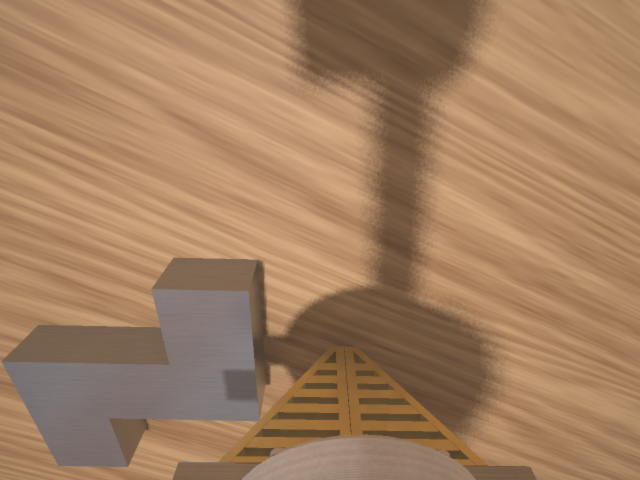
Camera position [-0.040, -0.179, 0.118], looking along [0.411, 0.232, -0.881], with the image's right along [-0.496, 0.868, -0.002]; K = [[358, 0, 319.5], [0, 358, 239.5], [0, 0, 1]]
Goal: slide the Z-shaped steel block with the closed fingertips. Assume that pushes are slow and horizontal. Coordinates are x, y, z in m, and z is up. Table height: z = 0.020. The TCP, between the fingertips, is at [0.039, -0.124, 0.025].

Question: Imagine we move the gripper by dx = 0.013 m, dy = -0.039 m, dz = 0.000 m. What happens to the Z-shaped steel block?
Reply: It slides, and turns counterclockwise by about 10° (seen from above).

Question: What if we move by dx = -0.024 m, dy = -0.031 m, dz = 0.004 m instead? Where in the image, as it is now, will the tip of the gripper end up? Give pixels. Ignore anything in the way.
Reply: [297, 272]
